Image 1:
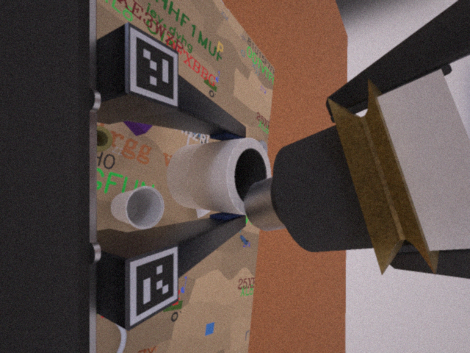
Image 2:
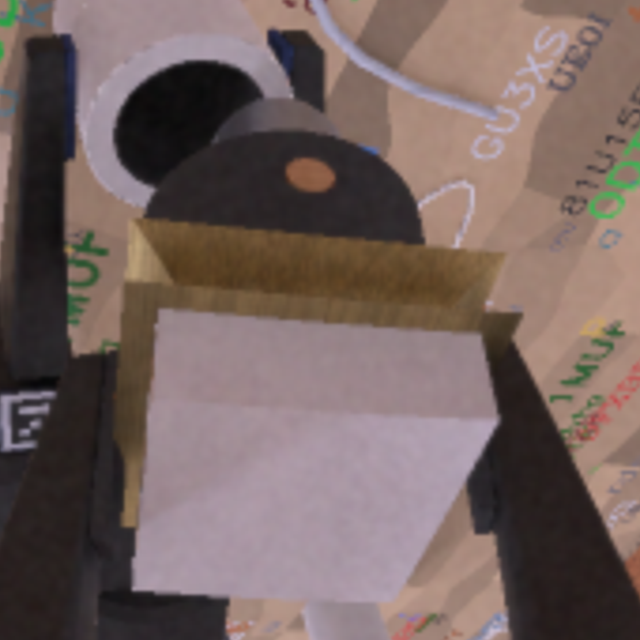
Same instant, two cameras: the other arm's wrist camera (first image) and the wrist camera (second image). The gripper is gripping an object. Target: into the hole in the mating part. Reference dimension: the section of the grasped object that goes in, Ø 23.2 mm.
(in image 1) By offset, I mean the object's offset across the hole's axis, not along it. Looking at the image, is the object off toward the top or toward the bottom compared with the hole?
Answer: It's off toward the bottom of the image.

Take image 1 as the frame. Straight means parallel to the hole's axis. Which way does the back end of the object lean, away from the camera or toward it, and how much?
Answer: Toward the camera, 5 degrees.

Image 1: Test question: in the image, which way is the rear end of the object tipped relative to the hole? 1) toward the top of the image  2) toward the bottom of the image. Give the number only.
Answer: 1

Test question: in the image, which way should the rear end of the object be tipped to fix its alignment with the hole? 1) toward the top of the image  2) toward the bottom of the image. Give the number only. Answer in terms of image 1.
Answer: 2

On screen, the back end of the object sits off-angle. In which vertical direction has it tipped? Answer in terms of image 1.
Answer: Up
